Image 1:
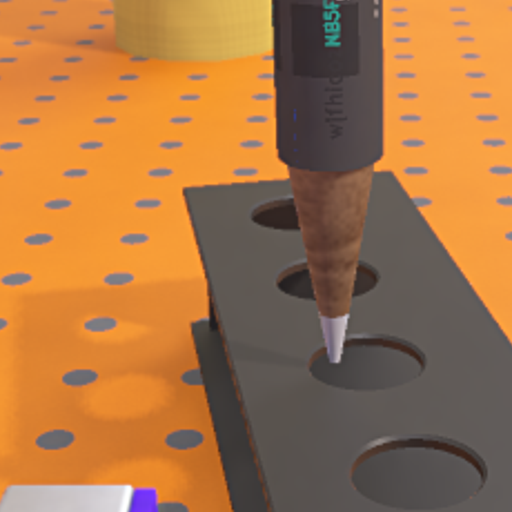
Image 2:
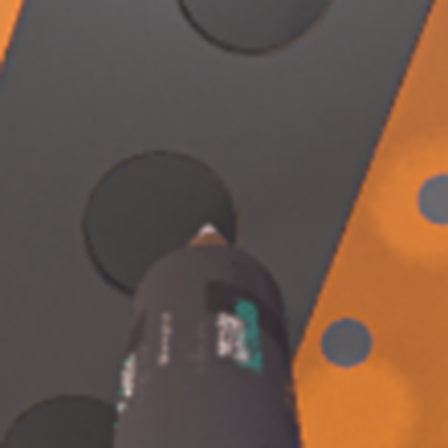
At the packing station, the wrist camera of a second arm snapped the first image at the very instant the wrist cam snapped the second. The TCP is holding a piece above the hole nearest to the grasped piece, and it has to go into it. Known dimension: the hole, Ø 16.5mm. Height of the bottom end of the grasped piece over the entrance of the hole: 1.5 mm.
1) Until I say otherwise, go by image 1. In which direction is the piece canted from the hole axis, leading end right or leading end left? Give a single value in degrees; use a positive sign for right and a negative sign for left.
0
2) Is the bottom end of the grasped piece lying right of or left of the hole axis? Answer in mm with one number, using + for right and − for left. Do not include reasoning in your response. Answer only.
-4.4
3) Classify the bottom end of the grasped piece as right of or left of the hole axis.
Left
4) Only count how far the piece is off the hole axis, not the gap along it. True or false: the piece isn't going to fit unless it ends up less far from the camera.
False
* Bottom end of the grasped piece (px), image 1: (334, 360)
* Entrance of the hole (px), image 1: (365, 360)
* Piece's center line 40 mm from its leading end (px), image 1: (329, 88)
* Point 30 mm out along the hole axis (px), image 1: (364, 163)
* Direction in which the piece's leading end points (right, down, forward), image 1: [0.02, 0.92, 0.38]
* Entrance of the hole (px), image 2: (161, 229)
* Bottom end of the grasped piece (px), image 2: (208, 232)
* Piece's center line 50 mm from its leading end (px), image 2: (208, 384)
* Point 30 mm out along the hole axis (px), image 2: (152, 309)
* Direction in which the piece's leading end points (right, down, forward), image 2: [0.00, -0.24, 0.97]
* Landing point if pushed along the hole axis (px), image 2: (208, 229)
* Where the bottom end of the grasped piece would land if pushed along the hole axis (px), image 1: (334, 369)
